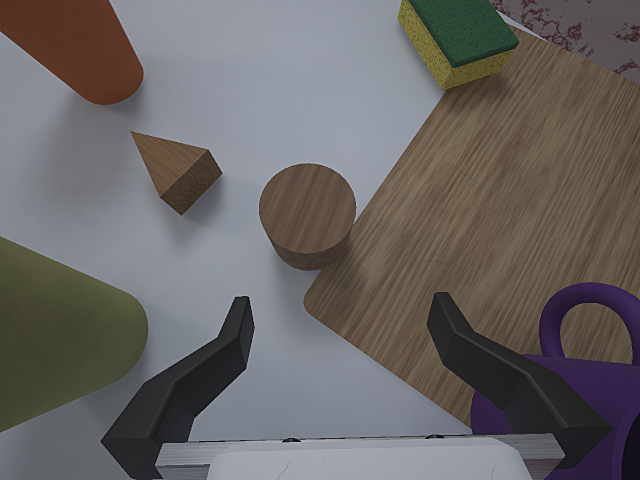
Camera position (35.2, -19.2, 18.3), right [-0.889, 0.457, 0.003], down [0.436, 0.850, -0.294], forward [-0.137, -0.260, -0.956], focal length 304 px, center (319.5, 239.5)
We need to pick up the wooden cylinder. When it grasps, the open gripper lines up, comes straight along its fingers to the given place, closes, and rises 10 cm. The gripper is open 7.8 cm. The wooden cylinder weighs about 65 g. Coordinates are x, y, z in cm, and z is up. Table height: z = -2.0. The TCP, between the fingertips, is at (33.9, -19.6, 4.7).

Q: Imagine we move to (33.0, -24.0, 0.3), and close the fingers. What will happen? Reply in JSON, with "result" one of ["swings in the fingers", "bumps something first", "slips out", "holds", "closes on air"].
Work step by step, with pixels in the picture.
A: Open fingertips: (251, 245) and (377, 243)
Their height above the table: 2.3 cm
Way in: clear.
The fingers overlap it by 2.4 cm from their tips.
Width at the pads: 5.0 cm
Once gripped, the pads press on it about 25° from head-on.
Weight: about 65 g
Center of mass: (308, 221)
The pads can hold that.
Answer: {"result": "holds"}
